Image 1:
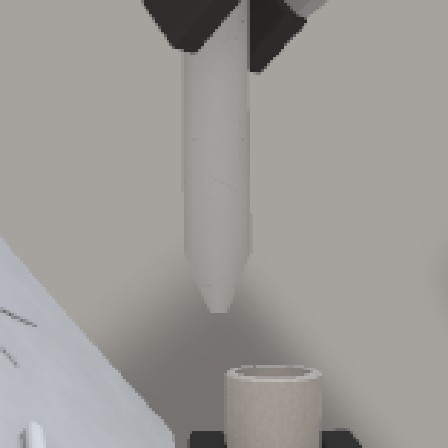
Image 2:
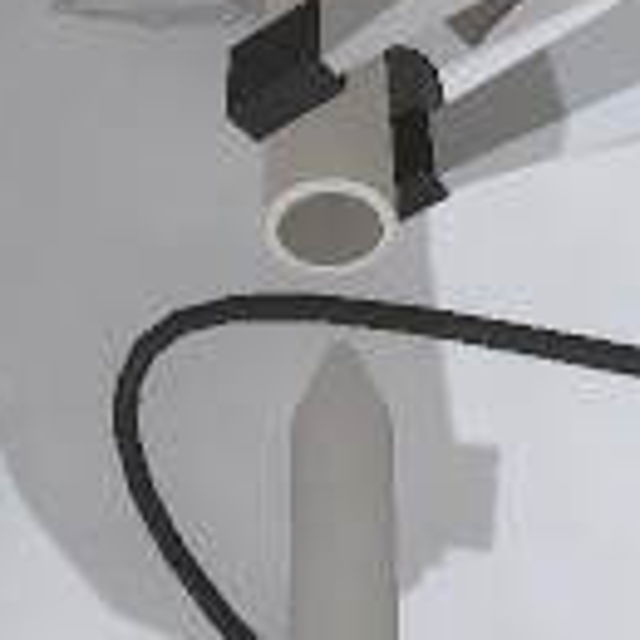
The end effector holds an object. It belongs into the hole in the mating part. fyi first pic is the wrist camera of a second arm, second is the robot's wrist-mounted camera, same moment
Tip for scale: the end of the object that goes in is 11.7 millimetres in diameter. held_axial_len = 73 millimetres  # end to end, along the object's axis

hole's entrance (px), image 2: (330, 230)
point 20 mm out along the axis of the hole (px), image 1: (274, 252)
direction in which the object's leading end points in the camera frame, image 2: [0.00, -0.84, 0.54]
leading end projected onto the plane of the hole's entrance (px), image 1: (218, 366)
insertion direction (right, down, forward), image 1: [0.00, 1.00, 0.08]
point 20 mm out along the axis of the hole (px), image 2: (334, 360)
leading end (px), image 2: (341, 348)
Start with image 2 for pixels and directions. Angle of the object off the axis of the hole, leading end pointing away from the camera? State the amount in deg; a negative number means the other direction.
-2
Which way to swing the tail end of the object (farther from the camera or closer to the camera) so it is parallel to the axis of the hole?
closer
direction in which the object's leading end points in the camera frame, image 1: [0.02, 1.00, 0.04]
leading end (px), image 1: (218, 313)
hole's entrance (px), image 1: (273, 371)
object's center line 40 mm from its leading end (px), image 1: (215, 87)
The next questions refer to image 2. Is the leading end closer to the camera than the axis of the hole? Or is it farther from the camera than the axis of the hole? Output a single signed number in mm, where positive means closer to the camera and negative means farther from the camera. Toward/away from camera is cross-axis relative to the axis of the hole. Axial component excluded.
-10.8
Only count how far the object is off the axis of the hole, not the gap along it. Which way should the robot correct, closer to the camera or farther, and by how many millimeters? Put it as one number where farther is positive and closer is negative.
-10.8 mm
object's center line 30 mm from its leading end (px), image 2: (343, 568)
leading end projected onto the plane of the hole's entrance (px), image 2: (339, 290)
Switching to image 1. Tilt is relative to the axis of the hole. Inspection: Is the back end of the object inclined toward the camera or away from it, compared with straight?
The back end is inclined 2° away from the camera.
